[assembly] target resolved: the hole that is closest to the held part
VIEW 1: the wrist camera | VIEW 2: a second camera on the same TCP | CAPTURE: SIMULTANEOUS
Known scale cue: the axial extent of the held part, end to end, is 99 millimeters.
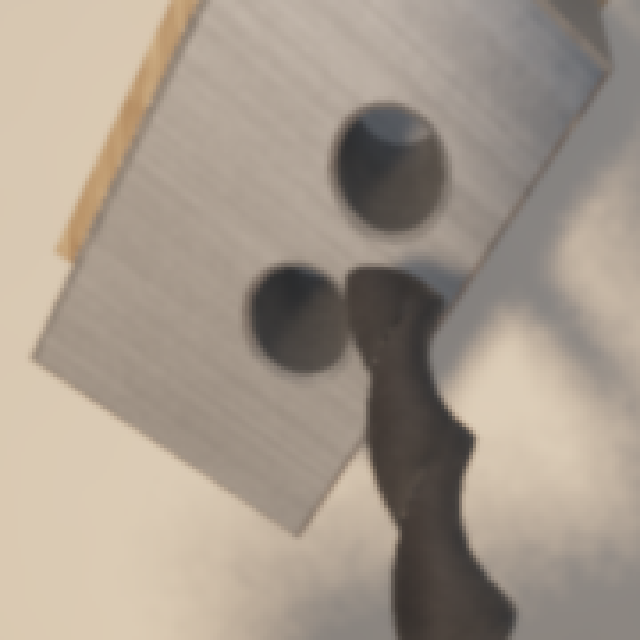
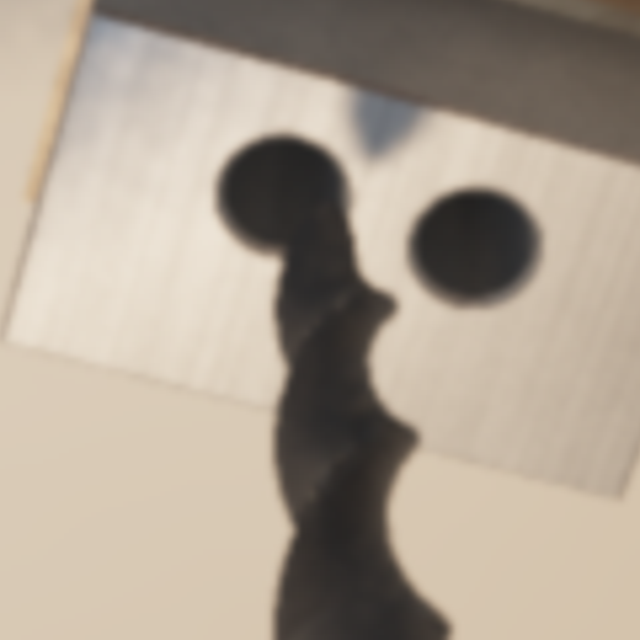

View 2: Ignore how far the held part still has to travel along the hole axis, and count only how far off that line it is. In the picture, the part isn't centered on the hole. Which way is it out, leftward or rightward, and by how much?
Rightward, 3.7 mm
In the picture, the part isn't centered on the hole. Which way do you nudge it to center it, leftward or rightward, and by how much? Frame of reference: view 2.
Leftward, 3.7 mm
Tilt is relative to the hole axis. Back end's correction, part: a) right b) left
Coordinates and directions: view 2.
b
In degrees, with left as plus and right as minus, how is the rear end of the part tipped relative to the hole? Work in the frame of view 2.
-2°
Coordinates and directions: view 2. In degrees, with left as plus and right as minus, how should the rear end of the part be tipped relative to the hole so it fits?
+2°
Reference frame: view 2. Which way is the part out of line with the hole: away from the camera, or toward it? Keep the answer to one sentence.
It is out of line toward the camera.
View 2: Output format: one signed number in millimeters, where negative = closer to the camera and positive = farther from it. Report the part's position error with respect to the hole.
-2.1
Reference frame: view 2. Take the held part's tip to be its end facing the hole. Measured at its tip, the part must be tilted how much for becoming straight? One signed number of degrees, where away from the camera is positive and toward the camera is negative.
-8°
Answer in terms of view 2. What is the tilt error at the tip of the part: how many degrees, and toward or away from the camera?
8° away from the camera
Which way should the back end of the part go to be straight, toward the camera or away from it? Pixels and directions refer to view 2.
Away from the camera, by 8°.
